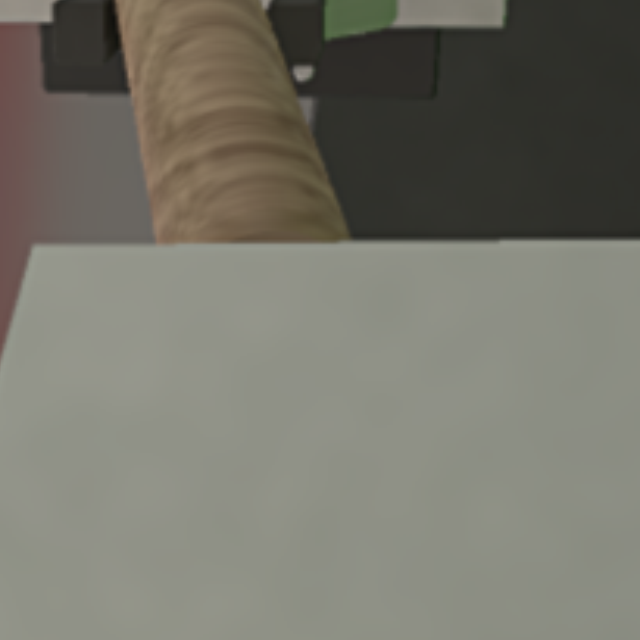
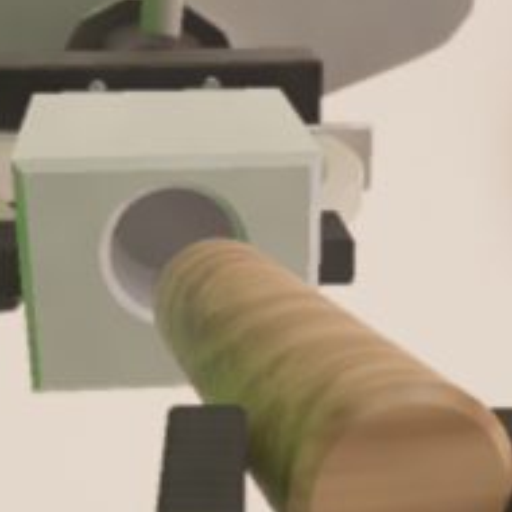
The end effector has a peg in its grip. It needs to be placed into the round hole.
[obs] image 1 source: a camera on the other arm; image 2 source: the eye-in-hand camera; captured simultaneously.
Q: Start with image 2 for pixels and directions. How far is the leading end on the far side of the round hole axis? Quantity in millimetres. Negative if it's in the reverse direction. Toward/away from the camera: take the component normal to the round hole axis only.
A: 2

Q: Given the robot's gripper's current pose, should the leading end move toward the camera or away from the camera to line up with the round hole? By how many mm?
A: 2 mm toward

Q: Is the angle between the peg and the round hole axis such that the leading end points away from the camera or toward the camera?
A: Away
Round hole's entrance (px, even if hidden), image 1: [339, 413]
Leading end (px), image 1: [268, 304]
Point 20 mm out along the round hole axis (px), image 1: [326, 332]
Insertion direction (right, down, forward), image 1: [0.01, 0.55, -0.83]
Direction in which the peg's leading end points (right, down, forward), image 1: [0.13, 0.66, -0.74]
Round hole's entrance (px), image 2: [175, 255]
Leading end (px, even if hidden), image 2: [216, 303]
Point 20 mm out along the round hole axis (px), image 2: [179, 285]
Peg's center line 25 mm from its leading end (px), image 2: [243, 331]
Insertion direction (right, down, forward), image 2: [-0.08, -0.45, 0.89]
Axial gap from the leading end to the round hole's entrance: 30 mm
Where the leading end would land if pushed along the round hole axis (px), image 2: [206, 257]
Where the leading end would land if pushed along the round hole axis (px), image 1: [277, 418]
